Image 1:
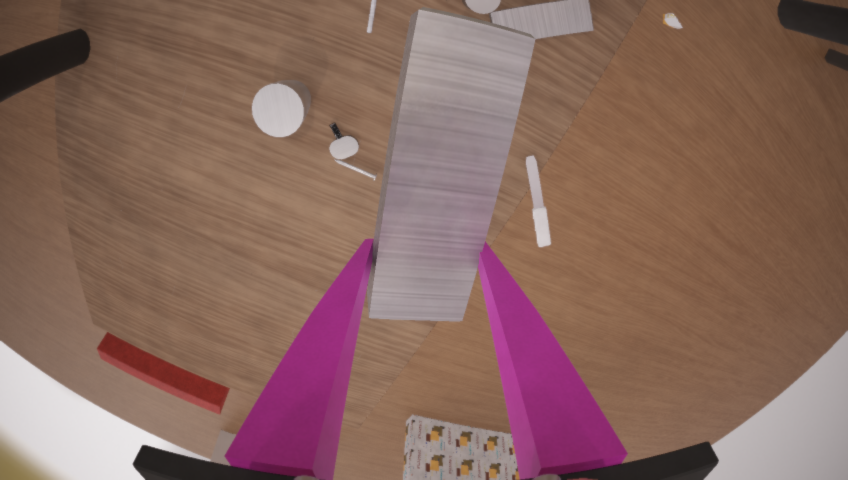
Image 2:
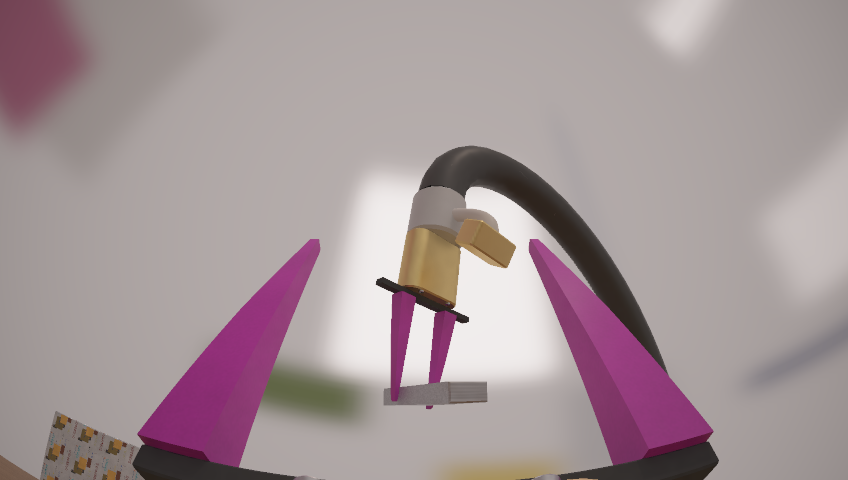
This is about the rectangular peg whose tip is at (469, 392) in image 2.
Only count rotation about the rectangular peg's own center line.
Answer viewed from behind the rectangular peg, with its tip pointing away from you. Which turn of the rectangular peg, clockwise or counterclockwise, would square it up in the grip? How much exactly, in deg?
10° counterclockwise

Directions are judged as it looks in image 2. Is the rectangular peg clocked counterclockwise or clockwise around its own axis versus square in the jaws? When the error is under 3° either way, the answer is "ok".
Counterclockwise

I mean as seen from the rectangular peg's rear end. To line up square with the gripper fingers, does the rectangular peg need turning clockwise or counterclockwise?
Counterclockwise

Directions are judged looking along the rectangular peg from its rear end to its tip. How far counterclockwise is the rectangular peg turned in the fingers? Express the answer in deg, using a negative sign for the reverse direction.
-10
